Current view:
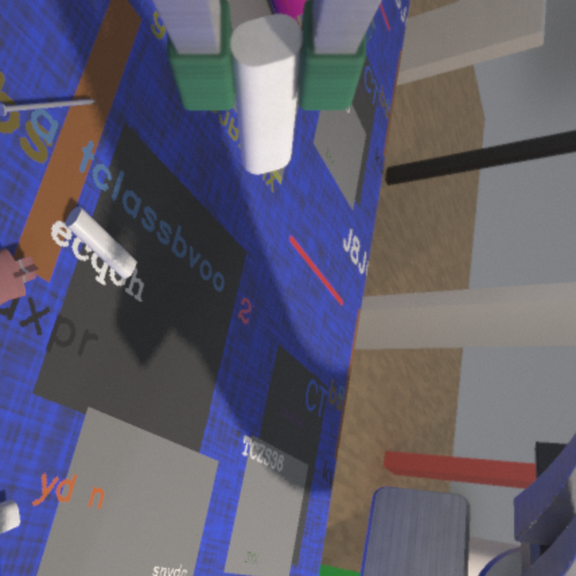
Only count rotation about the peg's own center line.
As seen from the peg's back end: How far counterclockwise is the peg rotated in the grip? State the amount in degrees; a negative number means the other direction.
16
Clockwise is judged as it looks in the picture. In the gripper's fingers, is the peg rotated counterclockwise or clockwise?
Counterclockwise
